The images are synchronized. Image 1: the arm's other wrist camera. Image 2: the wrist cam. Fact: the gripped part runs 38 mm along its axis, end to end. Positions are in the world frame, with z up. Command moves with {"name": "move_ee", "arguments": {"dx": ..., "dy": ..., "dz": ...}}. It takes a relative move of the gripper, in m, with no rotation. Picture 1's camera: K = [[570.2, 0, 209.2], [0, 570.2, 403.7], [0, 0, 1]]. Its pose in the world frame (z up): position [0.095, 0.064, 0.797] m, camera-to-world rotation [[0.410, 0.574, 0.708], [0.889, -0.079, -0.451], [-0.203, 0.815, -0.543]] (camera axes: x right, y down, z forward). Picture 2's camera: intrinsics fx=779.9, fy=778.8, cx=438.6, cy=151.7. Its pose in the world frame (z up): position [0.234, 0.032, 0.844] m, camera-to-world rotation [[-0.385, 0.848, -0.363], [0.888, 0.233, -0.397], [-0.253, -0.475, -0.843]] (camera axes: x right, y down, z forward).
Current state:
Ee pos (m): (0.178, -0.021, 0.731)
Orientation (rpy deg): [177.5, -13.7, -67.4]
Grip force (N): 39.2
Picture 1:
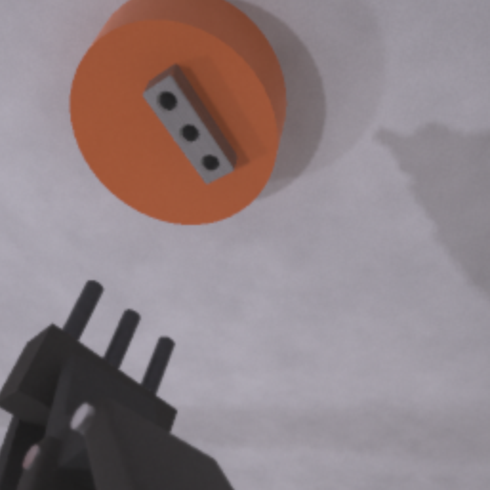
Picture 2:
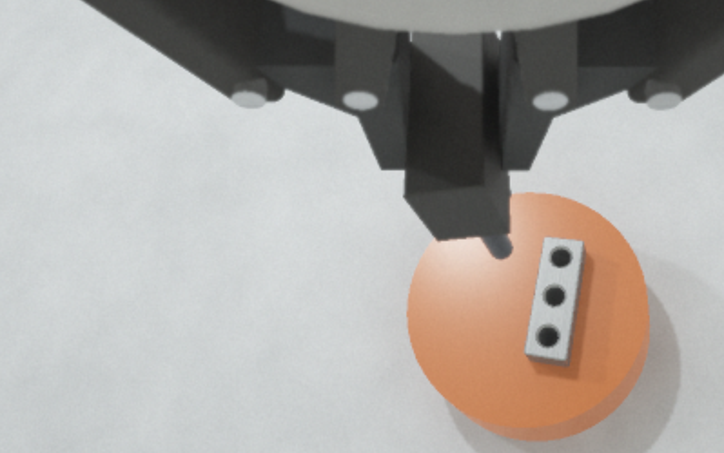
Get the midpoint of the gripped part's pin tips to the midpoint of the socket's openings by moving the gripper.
{"name": "move_ee", "arguments": {"dx": -0.004, "dy": 0.000, "dz": -0.077}}
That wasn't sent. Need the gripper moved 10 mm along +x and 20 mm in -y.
{"name": "move_ee", "arguments": {"dx": 0.010, "dy": -0.020, "dz": 0.000}}
